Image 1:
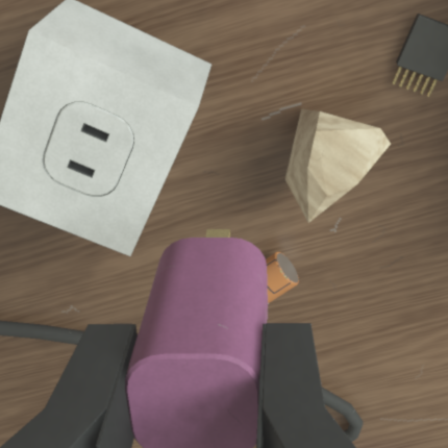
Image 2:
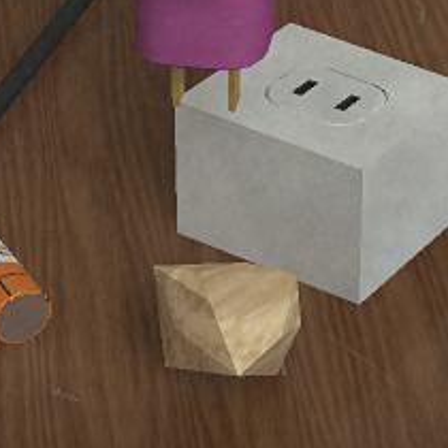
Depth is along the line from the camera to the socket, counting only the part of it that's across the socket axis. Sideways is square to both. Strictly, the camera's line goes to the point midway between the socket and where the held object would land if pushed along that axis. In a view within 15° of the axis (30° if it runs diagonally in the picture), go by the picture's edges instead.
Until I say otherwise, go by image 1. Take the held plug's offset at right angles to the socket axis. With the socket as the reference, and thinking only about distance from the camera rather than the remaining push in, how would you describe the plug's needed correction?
Closer to the camera

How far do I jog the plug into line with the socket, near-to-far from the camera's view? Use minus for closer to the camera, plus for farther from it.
-6.1 mm

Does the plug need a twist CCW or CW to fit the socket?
It needs a 27° twist CW.

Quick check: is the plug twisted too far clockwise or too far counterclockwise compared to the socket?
counterclockwise

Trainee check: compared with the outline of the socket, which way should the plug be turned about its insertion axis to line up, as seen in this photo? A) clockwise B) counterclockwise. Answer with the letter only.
A

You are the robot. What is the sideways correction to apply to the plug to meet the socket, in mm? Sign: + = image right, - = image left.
-44.1 mm

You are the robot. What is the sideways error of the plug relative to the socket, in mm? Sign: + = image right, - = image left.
+44.1 mm
